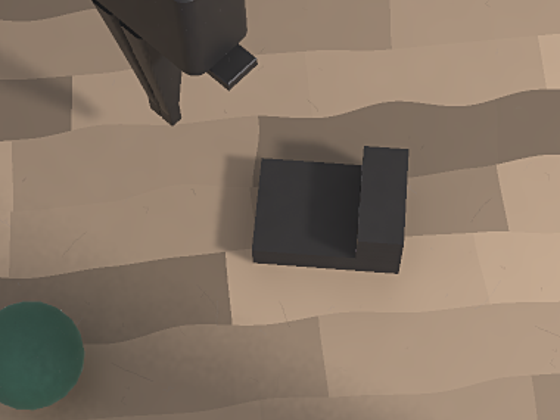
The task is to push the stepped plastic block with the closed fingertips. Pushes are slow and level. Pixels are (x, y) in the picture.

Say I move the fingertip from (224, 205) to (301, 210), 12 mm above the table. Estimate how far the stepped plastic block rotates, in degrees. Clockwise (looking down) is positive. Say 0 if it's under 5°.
0
